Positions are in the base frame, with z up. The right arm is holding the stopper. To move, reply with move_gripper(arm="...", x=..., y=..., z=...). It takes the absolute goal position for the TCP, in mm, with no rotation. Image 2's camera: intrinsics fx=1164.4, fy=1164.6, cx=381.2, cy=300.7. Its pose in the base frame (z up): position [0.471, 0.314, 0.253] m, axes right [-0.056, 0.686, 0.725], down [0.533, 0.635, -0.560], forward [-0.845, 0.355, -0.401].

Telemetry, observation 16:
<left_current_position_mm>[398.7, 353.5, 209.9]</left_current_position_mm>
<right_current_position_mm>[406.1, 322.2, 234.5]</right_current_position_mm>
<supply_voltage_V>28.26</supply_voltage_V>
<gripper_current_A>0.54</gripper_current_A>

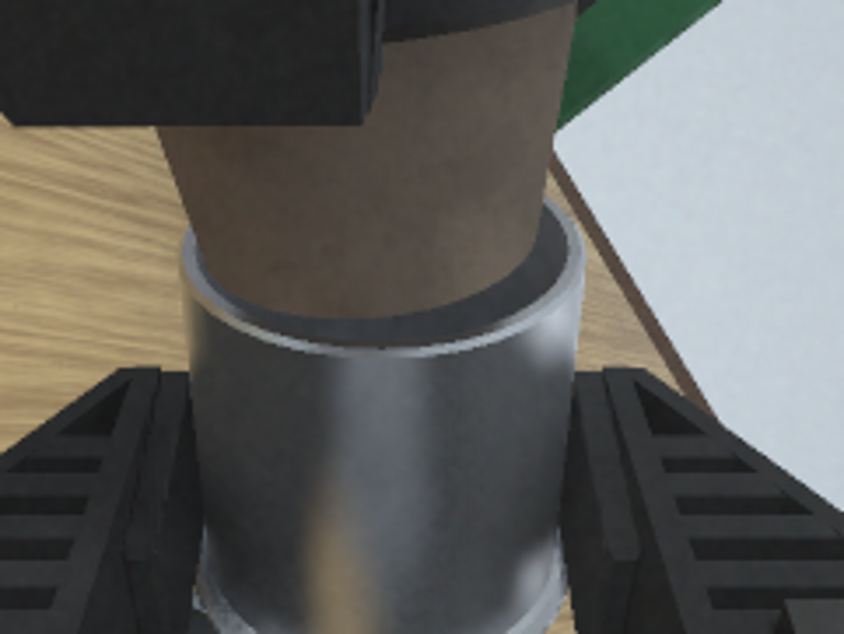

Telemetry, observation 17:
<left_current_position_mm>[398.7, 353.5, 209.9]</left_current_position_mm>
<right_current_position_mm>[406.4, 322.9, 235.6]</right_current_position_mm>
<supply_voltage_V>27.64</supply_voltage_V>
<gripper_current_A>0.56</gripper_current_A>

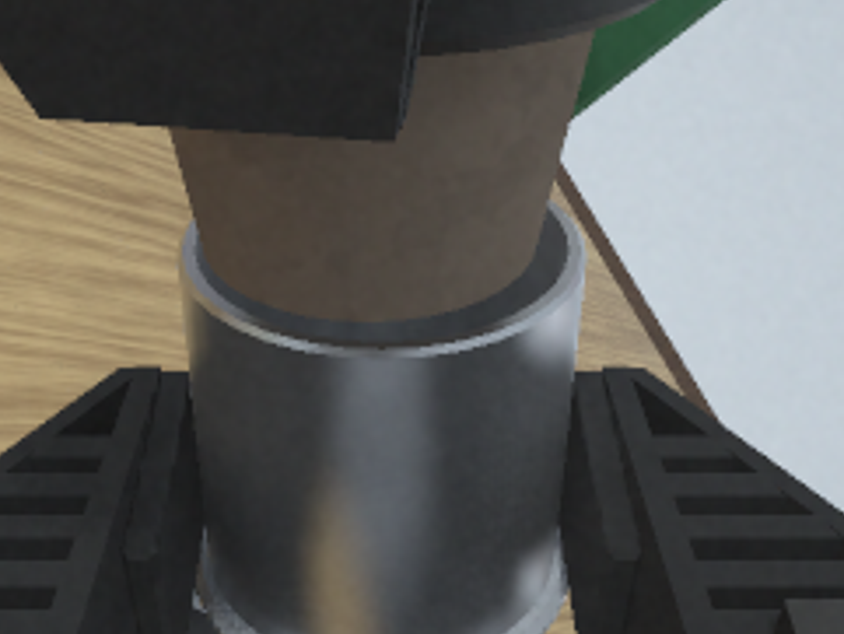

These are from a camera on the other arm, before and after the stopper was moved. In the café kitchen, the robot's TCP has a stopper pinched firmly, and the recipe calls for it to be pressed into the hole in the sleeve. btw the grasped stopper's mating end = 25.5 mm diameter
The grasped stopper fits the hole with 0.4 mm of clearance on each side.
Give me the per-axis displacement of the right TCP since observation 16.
[0.3, 0.7, 1.1]
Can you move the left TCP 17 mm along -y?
move_gripper(arm="left", x=398.7, y=336.5, z=209.9)
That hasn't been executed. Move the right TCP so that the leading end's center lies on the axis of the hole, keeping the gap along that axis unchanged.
move_gripper(arm="right", x=399.1, y=323.2, z=235.9)
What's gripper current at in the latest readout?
0.56 A
